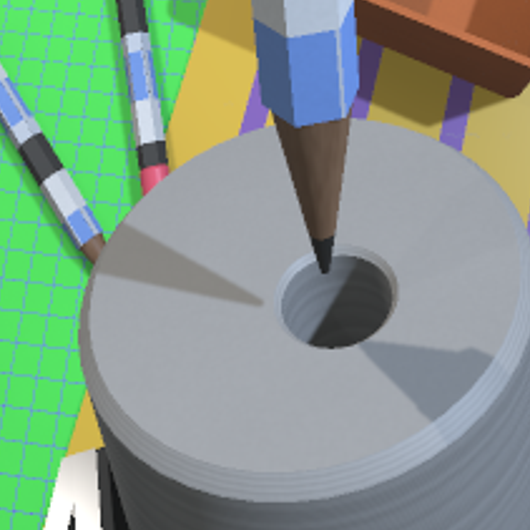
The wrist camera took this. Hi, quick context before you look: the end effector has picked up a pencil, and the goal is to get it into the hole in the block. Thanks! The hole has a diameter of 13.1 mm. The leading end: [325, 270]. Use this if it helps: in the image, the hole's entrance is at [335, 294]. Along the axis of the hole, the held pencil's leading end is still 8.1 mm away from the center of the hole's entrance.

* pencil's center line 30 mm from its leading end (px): [305, 36]
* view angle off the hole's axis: 44 deg
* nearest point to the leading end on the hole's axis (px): [324, 239]
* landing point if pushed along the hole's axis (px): [336, 326]
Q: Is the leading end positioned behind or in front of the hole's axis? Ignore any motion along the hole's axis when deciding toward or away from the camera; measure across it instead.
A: in front
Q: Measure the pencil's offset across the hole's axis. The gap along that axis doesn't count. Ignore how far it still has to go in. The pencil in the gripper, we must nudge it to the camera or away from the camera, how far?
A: Away from the camera, 4.4 mm.
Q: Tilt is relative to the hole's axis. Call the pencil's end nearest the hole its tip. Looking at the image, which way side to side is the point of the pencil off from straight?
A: Left
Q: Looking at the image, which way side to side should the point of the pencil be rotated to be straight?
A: Right
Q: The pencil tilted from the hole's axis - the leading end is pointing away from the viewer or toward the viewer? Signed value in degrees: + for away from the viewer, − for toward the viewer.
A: 0
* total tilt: 5 deg
